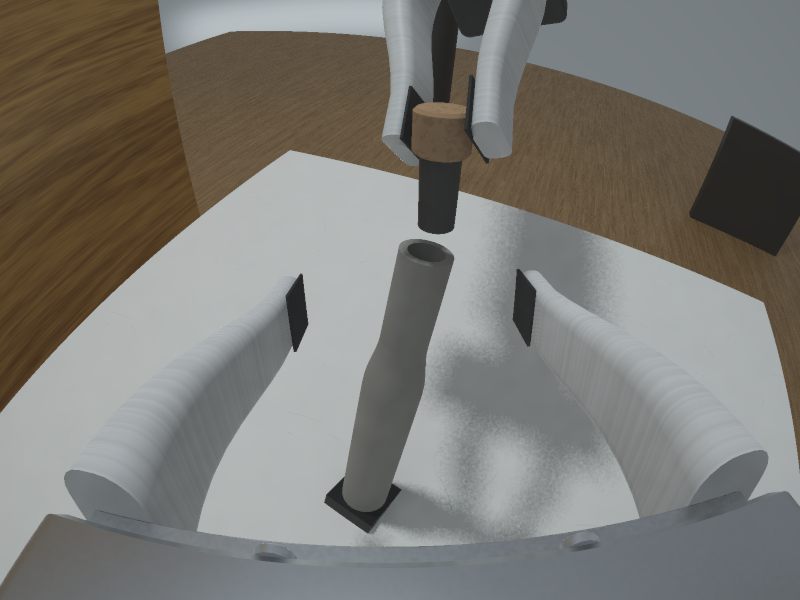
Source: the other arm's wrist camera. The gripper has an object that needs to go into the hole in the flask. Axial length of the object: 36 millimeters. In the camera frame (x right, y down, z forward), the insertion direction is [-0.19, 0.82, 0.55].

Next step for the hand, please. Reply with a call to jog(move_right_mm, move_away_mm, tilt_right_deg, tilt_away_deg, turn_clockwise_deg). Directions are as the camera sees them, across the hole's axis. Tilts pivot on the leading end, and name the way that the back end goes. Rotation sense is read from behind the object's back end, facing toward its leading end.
jog(-0.8, 1.3, 9, 6, 0)

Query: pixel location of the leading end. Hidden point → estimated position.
[436, 225]

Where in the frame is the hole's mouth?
[426, 252]

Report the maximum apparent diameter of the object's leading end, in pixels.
37 px

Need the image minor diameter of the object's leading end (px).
17 px

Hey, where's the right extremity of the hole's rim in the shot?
[445, 257]

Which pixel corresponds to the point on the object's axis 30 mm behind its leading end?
[442, 130]

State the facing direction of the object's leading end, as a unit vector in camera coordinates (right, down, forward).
[-0.02, 0.79, 0.61]

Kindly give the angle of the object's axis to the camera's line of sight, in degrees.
62 degrees

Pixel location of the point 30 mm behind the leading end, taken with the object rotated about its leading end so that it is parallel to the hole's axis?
[459, 130]

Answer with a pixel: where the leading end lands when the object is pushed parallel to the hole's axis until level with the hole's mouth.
[428, 254]
